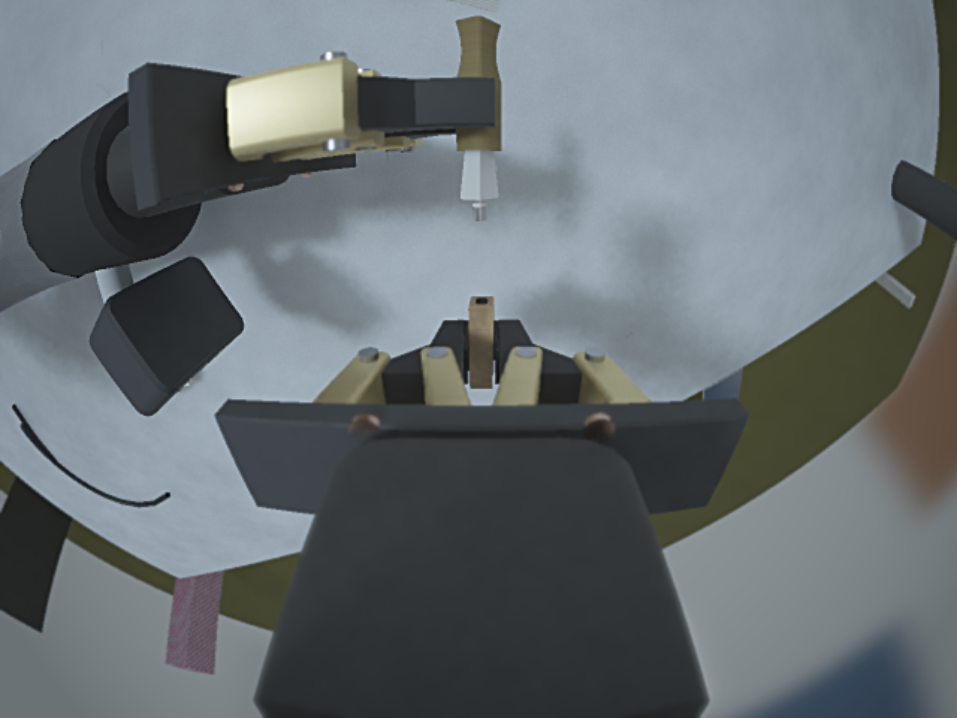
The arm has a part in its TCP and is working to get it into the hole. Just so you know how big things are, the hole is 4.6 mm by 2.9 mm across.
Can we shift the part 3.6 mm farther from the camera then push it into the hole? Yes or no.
No. Turn the part 31° counterclockwise, as seen from its rear end. Then make that move, and push it straight in.

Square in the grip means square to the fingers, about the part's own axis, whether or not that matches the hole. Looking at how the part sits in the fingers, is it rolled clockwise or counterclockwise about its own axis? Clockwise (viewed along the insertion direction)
clockwise

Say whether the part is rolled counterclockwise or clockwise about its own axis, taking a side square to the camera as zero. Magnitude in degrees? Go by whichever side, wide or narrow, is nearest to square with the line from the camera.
Unclear from this view: somewhere between 66° clockwise and 27° clockwise. A closer look or another angle would help.

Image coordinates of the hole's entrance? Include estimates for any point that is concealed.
(481, 301)

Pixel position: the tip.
(479, 220)

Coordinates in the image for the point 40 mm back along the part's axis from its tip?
(478, 48)

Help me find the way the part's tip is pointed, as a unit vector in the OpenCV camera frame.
[0.01, 0.87, 0.49]

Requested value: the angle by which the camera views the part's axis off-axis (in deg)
81°

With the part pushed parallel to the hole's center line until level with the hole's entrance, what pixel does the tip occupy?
(480, 306)

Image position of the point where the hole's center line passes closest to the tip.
(481, 217)
